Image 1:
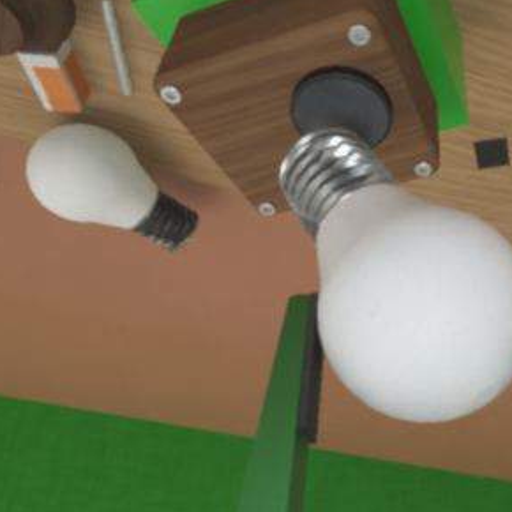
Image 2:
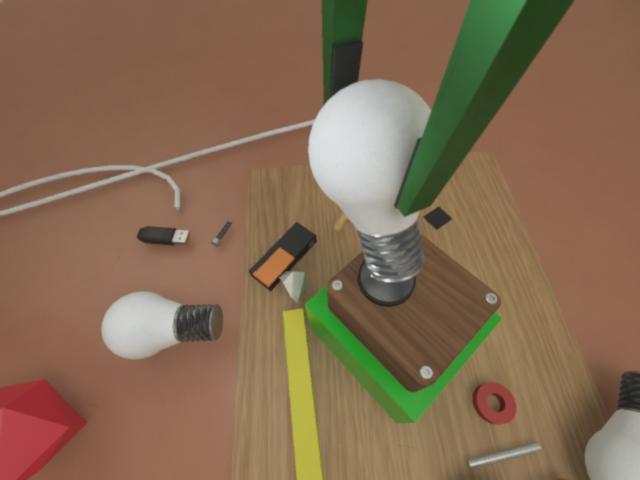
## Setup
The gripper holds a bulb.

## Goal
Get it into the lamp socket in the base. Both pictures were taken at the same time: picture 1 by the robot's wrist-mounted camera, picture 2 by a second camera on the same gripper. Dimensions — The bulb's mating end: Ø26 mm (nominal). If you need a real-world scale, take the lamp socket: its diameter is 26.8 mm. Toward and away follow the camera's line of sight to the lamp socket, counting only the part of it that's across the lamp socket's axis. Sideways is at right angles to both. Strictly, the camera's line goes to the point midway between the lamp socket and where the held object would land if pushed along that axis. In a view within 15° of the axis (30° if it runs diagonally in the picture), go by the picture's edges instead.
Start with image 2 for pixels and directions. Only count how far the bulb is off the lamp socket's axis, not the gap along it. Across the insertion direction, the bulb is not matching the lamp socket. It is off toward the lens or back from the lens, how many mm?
Toward the lens, 2.9 mm.
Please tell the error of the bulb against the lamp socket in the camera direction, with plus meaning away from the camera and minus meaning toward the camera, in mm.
-2.9 mm
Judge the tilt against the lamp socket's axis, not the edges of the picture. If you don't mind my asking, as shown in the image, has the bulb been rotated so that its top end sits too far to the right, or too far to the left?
Its top end sits 23° too far to the left.
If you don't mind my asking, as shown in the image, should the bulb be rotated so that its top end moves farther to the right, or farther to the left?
Its top end should move 23° farther to the right.
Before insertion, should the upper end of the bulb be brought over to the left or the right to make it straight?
right
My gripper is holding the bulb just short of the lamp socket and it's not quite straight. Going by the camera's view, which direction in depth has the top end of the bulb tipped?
Away from the camera
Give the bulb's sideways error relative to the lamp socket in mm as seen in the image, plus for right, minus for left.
+1.9 mm
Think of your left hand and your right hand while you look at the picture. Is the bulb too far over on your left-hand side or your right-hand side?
It's too far over on the right-hand side.
